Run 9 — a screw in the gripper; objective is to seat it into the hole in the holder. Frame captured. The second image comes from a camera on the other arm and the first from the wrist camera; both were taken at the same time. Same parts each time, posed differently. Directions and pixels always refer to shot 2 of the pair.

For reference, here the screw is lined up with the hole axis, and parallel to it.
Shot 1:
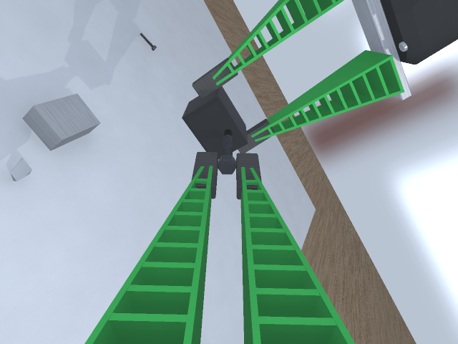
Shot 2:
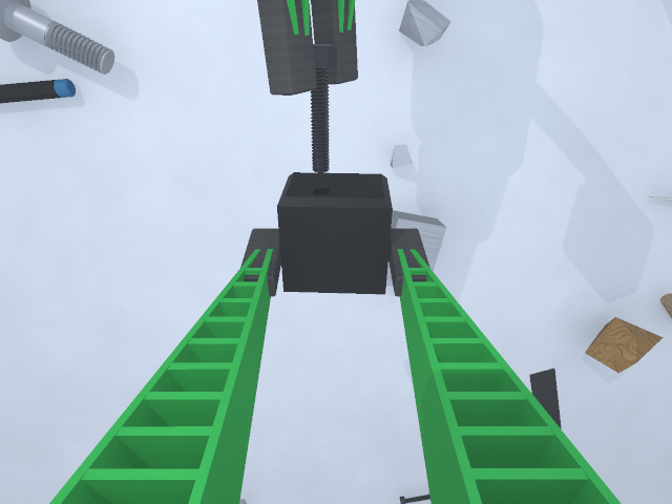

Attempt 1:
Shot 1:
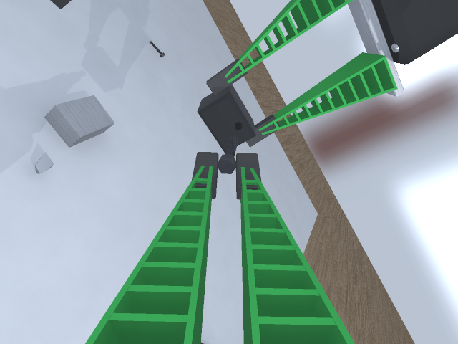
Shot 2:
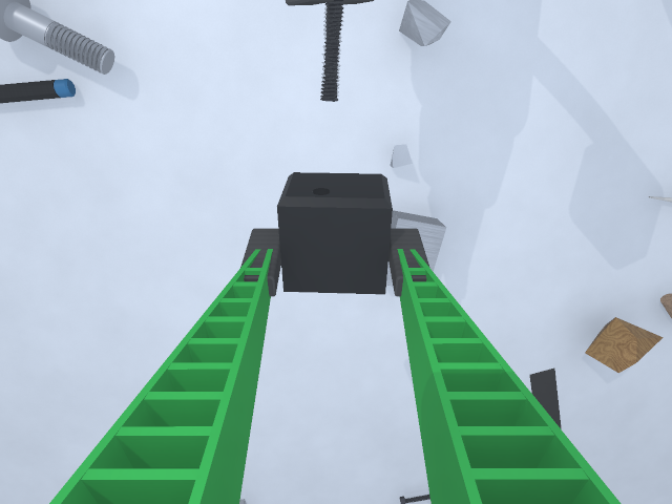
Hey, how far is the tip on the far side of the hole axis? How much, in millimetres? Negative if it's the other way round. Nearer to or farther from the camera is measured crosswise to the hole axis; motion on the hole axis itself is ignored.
2
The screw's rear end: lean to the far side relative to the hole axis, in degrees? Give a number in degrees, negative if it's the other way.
5
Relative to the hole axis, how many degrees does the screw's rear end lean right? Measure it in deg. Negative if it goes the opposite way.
4
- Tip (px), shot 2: x=329, y=100
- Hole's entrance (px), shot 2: x=321, y=191
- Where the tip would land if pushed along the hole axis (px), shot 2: x=329, y=189
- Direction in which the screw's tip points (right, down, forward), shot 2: [-0.07, 0.90, 0.44]
